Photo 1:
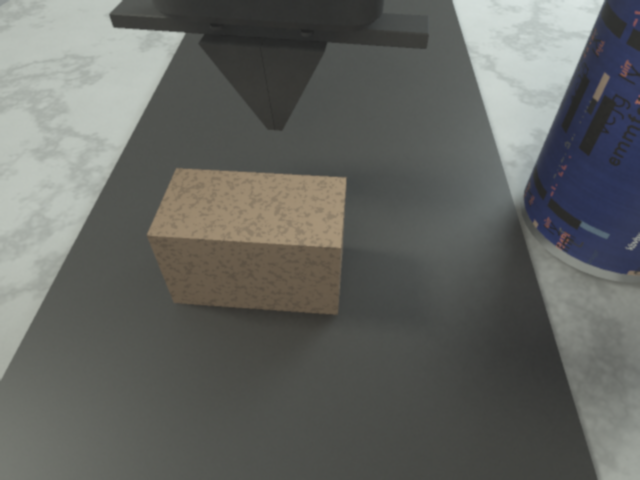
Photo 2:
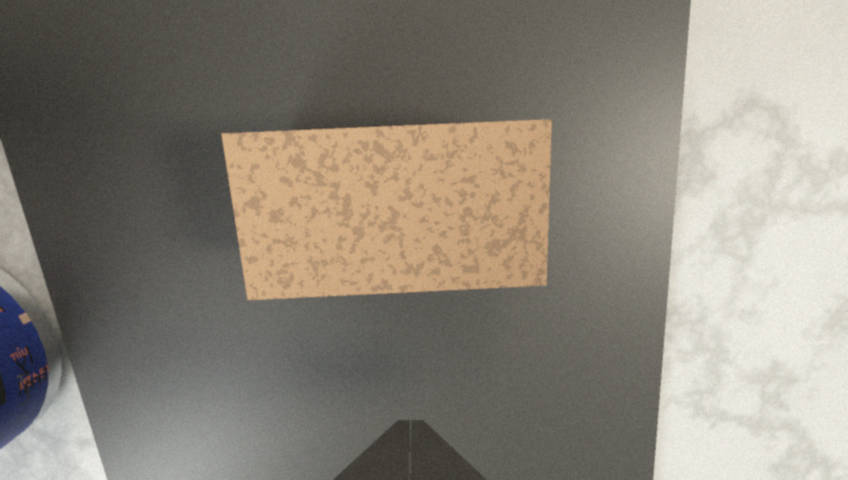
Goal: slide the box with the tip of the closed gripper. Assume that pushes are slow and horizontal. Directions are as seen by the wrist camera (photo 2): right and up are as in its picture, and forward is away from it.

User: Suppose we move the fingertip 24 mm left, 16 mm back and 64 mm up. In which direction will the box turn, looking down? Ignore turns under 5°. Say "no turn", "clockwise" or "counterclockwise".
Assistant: clockwise

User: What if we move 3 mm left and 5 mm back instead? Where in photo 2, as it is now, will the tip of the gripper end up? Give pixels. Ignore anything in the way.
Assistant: (397, 441)

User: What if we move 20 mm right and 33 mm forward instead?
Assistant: (471, 387)

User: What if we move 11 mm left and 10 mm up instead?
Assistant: (369, 396)
